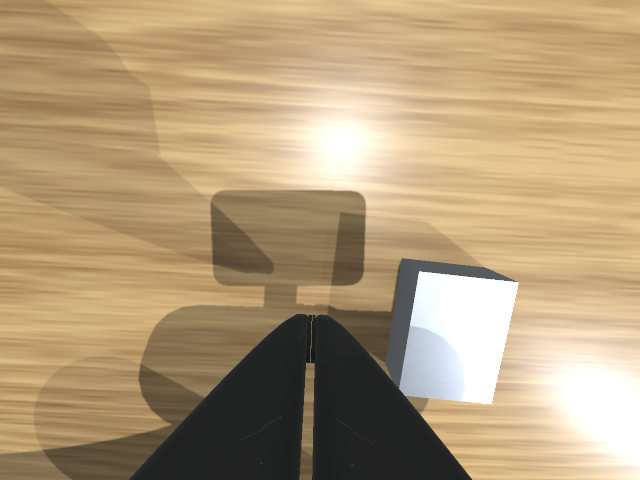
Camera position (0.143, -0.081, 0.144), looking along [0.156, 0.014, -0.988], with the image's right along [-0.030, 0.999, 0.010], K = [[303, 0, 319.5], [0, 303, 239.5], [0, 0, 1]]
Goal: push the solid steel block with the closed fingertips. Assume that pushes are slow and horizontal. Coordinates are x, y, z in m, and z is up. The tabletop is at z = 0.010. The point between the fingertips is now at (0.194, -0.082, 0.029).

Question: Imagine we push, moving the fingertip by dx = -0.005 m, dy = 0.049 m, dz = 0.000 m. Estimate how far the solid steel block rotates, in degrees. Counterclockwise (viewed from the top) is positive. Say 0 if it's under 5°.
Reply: -22

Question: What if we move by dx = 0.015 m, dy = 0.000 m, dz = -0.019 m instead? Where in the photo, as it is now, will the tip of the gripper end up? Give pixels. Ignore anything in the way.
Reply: (311, 332)

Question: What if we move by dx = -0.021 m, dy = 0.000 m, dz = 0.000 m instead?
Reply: (313, 269)

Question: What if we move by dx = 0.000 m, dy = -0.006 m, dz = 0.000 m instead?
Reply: (297, 319)
